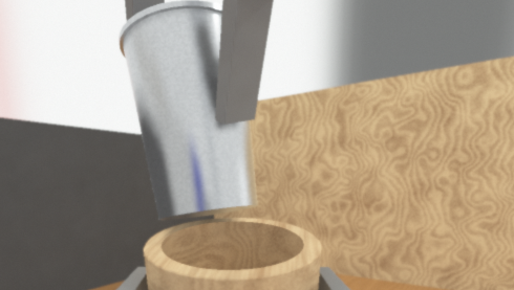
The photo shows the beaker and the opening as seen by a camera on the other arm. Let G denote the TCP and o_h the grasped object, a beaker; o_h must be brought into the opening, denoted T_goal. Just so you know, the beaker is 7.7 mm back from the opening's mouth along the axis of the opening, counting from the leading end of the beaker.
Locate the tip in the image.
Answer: [208, 212]

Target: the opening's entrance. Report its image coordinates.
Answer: [232, 241]

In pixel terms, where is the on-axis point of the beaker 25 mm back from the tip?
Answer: [200, 155]

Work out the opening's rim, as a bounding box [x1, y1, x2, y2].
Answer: [161, 221, 303, 270]

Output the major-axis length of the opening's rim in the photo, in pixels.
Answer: 142

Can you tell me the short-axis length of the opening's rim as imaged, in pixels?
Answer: 49

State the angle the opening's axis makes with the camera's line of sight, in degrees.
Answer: 70

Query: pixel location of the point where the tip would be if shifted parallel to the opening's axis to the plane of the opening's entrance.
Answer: [209, 229]

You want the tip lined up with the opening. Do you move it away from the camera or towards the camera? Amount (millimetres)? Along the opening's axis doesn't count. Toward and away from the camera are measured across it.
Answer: 16.2 mm towards

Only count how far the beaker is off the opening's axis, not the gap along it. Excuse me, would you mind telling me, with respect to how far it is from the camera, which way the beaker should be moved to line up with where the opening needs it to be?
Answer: Nearer the camera

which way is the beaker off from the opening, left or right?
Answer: left

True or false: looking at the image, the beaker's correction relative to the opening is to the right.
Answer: True

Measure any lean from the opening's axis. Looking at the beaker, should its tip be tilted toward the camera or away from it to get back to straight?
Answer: away

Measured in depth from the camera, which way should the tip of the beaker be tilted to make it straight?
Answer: Away from the camera

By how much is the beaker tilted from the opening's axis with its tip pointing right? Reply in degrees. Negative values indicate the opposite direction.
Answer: 7

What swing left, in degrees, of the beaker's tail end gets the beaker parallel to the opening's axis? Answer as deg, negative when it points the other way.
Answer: -7
